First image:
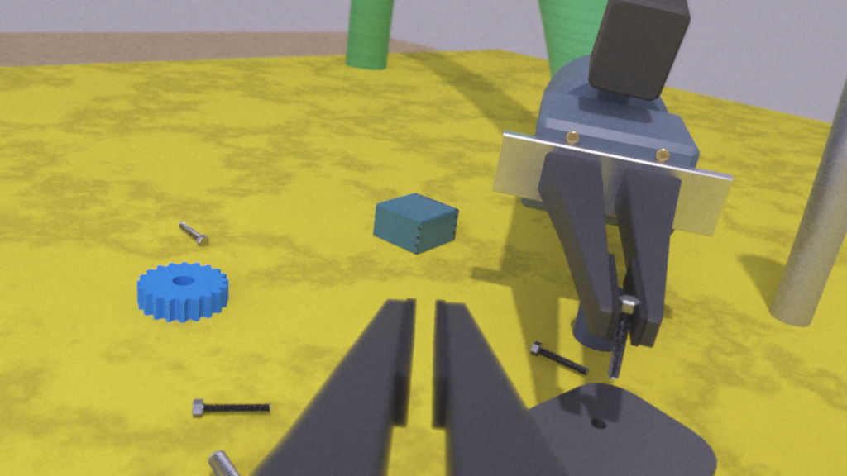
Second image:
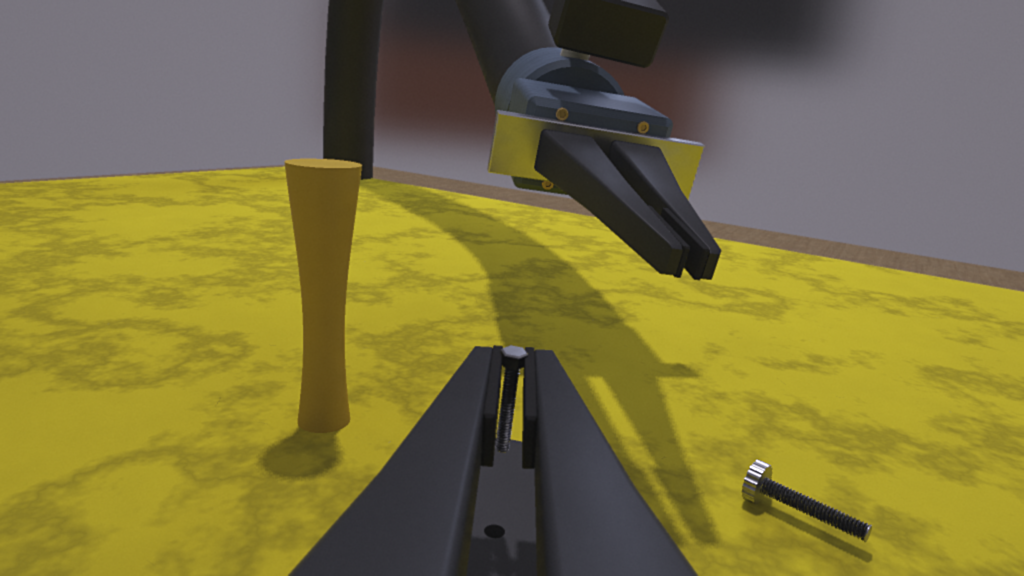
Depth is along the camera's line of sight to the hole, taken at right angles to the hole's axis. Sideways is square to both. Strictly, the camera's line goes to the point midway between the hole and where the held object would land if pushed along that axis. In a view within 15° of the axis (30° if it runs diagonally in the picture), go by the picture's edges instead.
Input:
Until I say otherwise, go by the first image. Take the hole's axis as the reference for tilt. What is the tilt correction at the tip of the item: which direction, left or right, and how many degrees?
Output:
Left, 3°
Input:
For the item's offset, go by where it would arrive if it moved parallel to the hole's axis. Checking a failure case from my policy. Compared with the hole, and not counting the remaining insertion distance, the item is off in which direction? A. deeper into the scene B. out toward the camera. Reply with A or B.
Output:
B
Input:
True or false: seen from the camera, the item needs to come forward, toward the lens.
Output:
False
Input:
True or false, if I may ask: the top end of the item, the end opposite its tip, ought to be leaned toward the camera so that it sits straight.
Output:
True
